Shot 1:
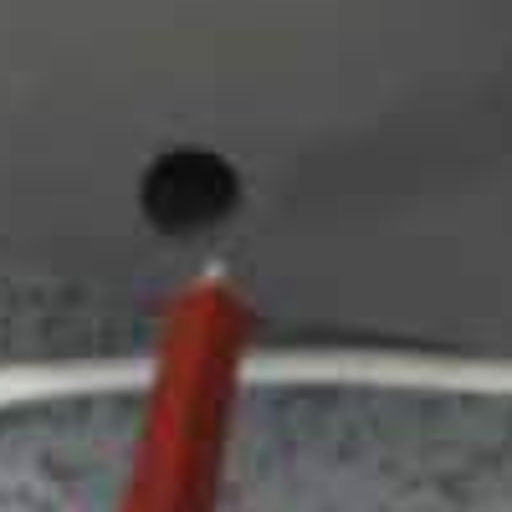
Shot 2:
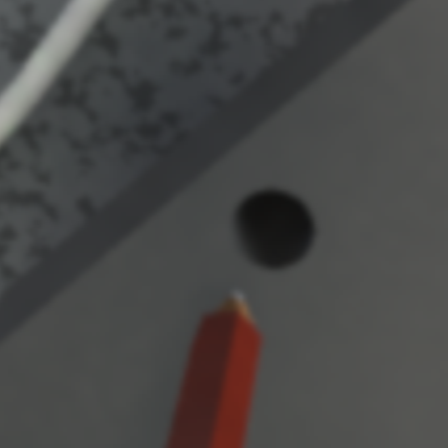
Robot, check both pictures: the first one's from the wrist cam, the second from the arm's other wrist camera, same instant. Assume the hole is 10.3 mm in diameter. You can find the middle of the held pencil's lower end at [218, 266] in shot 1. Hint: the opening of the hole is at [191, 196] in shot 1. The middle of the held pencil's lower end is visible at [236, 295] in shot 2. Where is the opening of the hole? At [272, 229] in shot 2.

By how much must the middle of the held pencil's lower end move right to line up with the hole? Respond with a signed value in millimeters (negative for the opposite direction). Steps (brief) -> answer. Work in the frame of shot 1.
Leading end at [218, 266], hole at [191, 196]
Gap along the axis ≈ 16.9 mm
Pushed straight in, it lands at [226, 203]
Its miss has a component of 36.1 px right
Scale that way ≈ 10.17 px/mm
Offset = 36.1 / 10.17 = 3.5 mm
Final answer: -3.5

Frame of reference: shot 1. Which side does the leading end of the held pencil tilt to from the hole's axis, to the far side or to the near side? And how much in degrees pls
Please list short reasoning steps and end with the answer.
If it were straight, the held pencil would be seen about 22° from end-on
It's seen about 21° from end-on
Its rear end leans 22 - 21 = 1° to the near side, so its leading end points to the far side
Final answer: 1° to the far side
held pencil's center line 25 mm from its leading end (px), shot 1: [197, 368]
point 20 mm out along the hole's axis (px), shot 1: [178, 271]
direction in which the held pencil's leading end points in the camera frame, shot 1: [-0.02, -0.38, 0.93]
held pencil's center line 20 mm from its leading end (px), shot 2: [222, 360]
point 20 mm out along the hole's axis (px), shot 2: [256, 285]
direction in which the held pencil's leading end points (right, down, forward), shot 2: [-0.02, -0.38, 0.93]
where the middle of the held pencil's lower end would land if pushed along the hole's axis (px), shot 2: [250, 247]
